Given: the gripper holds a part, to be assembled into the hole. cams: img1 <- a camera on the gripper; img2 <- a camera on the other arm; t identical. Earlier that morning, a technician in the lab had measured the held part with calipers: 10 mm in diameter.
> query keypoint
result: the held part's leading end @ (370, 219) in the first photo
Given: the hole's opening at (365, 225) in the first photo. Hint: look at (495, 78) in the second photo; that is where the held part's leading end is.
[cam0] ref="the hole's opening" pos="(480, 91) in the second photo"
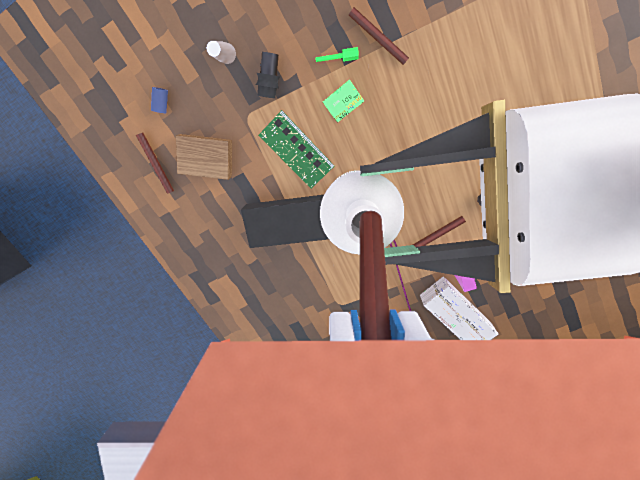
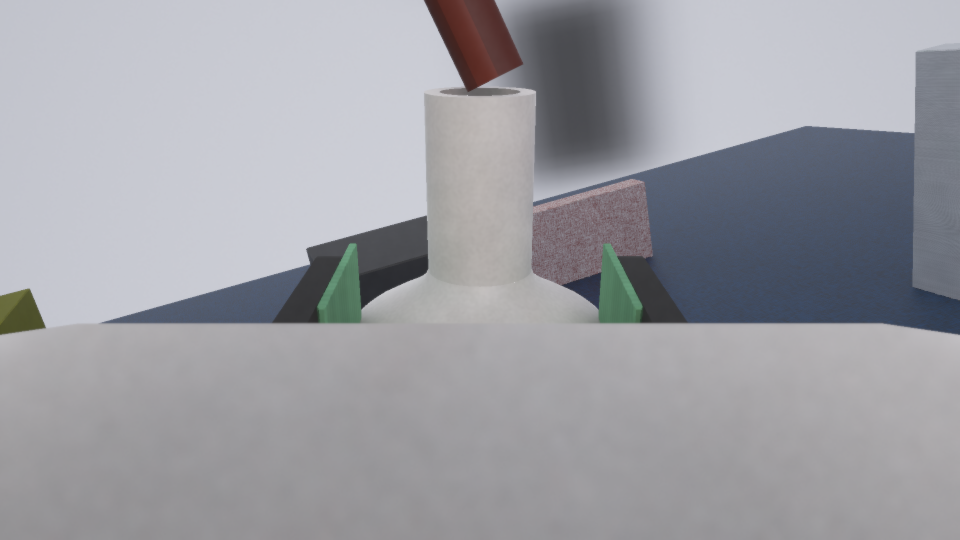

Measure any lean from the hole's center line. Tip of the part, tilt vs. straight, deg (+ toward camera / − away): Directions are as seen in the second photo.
5°
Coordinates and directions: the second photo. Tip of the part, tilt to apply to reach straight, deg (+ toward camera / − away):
-5°
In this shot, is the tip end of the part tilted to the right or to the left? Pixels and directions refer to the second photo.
It's tilted to the right.
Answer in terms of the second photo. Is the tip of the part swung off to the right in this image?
Yes.
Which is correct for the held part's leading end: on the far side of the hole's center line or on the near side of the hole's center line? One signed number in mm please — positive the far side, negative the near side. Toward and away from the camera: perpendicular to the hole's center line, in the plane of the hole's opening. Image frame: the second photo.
-2
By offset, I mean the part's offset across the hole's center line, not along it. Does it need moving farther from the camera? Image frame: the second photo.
Yes.
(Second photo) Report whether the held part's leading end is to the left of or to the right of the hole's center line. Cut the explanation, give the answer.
right
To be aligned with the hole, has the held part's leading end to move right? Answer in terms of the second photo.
no
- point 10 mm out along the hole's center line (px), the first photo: (366, 228)
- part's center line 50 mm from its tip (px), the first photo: (373, 300)
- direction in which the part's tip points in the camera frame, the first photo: [0.09, -0.61, 0.79]
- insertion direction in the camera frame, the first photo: [0.07, -0.19, 0.98]
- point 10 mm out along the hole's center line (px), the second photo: (480, 27)
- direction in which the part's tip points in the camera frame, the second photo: [0.44, 0.87, 0.23]
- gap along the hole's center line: 2 mm
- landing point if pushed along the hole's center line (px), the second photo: (495, 93)
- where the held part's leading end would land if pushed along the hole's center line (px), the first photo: (370, 219)
